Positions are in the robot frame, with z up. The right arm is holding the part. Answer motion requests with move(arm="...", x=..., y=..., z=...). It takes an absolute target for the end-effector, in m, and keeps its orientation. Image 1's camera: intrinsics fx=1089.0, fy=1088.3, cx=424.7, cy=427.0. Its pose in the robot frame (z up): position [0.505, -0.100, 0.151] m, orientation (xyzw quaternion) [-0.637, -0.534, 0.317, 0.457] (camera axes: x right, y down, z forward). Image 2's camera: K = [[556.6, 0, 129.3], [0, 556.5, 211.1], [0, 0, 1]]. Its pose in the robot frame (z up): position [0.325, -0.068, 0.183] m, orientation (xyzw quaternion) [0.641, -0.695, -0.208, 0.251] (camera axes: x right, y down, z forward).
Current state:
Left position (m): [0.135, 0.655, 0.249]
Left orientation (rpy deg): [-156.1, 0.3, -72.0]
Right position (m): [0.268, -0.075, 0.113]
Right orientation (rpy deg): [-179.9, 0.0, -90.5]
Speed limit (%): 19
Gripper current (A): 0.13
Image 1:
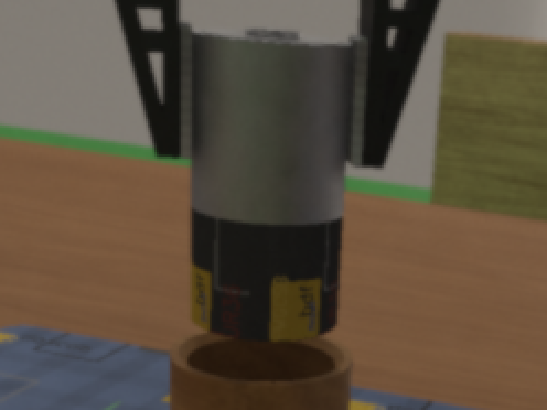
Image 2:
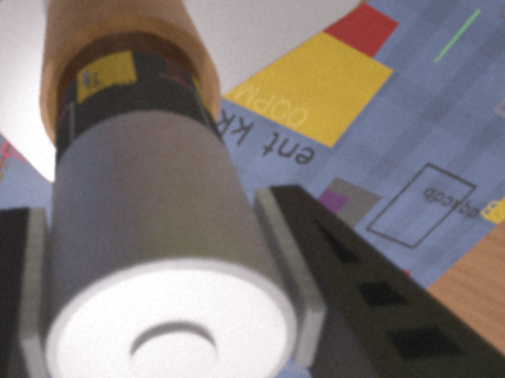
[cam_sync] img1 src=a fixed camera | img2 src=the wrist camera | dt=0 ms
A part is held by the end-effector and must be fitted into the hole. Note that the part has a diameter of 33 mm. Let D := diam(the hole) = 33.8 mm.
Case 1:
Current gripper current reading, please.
0.13 A

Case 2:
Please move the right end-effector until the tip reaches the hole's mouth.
move(arm="right", x=0.268, y=-0.075, z=0.105)

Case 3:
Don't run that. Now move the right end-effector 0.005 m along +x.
move(arm="right", x=0.273, y=-0.075, z=0.113)
